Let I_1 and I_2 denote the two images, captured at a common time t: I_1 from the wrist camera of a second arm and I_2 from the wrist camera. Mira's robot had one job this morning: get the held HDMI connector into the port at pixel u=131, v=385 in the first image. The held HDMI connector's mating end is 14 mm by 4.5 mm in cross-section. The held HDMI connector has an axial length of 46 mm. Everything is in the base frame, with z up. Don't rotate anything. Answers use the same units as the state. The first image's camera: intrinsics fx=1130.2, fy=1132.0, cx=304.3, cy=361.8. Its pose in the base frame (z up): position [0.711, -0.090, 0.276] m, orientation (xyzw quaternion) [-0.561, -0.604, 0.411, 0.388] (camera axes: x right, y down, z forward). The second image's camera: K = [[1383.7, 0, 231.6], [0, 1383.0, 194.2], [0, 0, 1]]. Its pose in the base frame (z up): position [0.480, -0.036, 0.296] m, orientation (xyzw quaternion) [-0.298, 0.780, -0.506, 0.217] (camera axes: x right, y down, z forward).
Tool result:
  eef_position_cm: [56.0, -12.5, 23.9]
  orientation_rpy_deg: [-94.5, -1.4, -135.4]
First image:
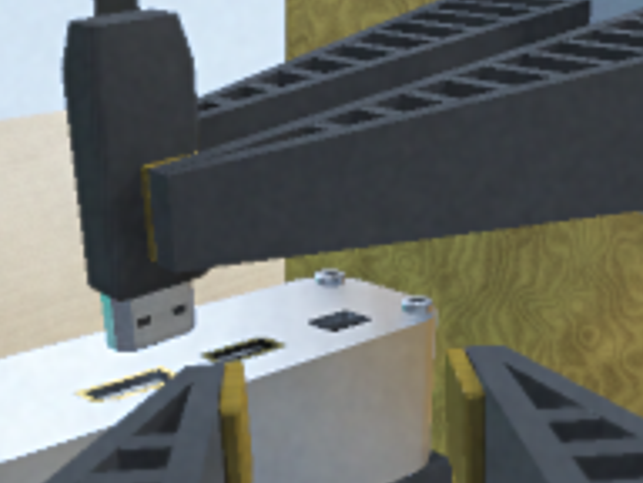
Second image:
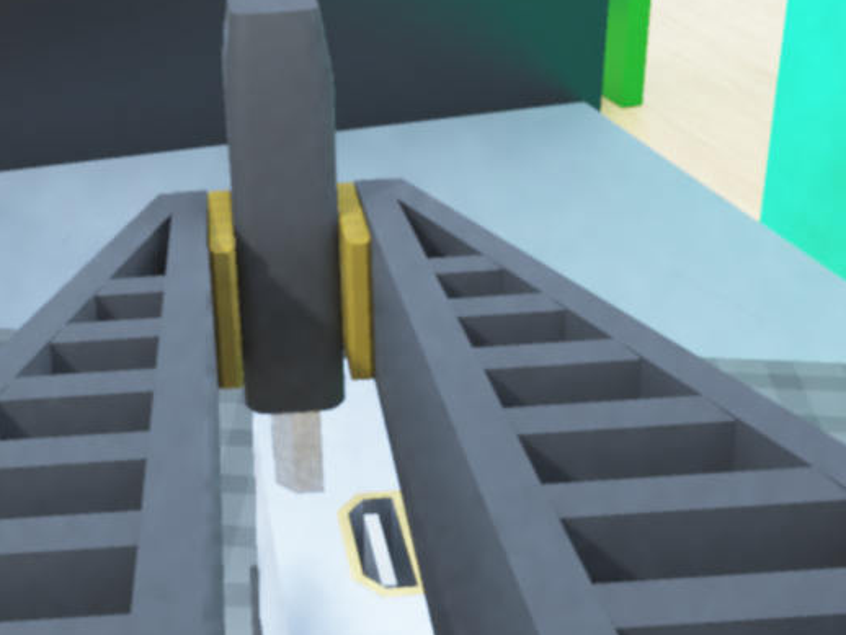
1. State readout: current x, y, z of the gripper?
[56.0, -12.5, 23.9]
